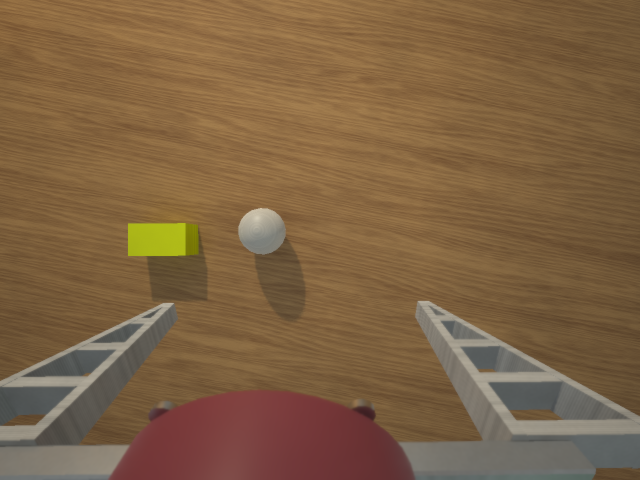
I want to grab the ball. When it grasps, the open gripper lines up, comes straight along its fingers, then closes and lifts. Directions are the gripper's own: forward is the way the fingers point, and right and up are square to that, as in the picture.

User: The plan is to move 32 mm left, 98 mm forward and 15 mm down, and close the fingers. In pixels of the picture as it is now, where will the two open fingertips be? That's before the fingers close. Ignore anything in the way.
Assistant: (205, 253) and (331, 252)

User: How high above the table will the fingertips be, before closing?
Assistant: 14 mm

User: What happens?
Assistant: A finger catches its edge, and pushes it aside.

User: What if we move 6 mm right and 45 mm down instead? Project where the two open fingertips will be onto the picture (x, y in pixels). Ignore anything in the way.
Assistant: (207, 388) and (417, 386)

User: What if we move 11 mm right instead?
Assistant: (202, 310) and (442, 308)

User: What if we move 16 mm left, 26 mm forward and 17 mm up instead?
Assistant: (164, 252) and (369, 250)

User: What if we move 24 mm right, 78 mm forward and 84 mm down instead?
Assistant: (275, 338) and (397, 337)

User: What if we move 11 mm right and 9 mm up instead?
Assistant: (198, 291) and (445, 289)

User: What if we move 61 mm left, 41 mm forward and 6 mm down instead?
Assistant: (113, 278) and (287, 276)

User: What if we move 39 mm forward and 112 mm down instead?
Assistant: (236, 407) and (376, 405)

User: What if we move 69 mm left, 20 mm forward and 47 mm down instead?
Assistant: (89, 360) and (271, 358)
